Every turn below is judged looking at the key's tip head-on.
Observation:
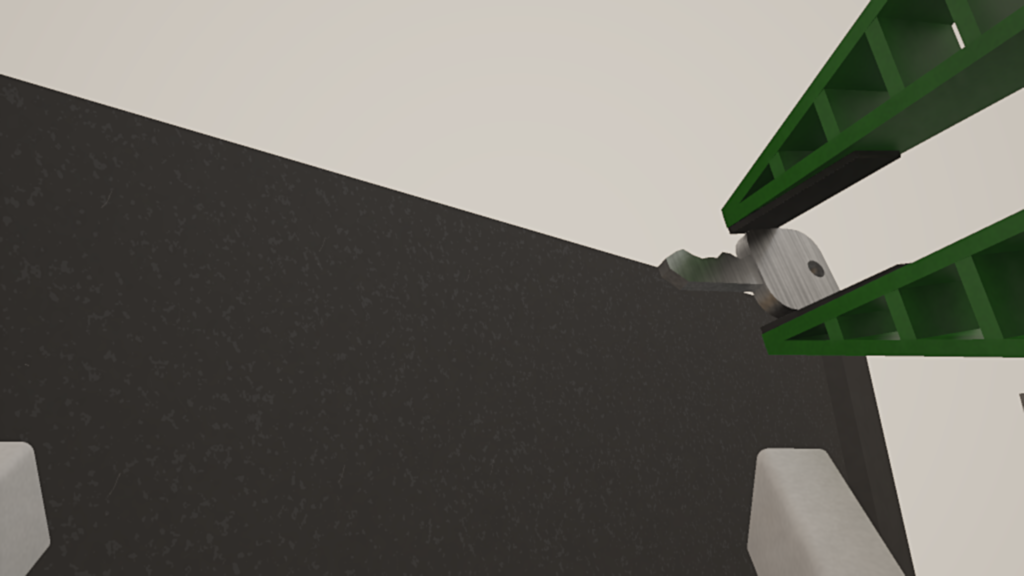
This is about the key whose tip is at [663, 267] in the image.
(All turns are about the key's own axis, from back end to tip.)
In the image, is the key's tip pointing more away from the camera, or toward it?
toward

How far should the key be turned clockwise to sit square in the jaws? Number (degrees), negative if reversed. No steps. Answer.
+13

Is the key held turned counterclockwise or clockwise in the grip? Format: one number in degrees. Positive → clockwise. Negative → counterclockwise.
-13
